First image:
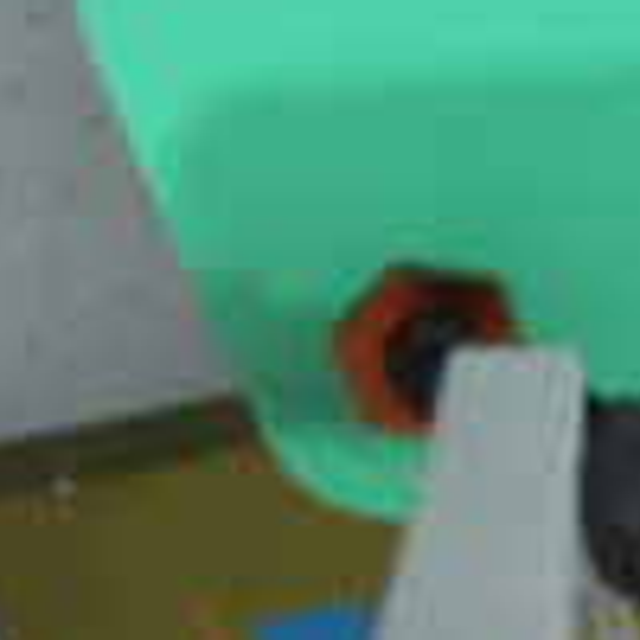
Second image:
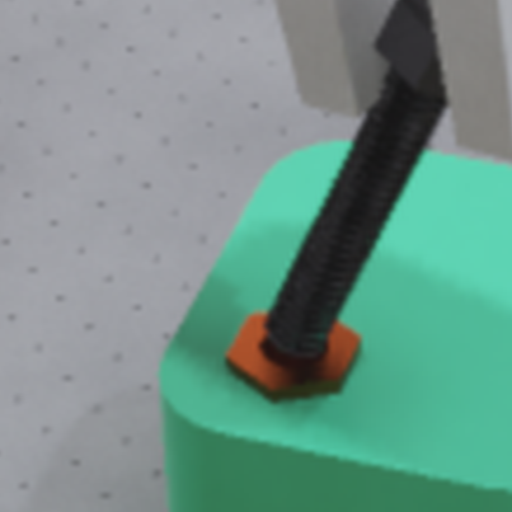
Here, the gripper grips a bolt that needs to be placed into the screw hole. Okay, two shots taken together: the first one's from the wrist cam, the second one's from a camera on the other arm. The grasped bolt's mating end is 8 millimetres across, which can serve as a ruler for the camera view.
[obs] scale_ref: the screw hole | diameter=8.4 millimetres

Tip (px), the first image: [430, 367]
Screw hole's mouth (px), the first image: [432, 358]
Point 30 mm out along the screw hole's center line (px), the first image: [452, 548]
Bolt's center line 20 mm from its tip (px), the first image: [529, 420]
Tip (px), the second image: [292, 335]
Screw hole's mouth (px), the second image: [294, 346]
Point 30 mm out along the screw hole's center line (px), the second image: [288, 132]
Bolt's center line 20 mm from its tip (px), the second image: [357, 207]
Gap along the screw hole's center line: 1.6 mm
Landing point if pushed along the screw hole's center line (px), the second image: [293, 345]
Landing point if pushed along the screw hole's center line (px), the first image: [430, 358]
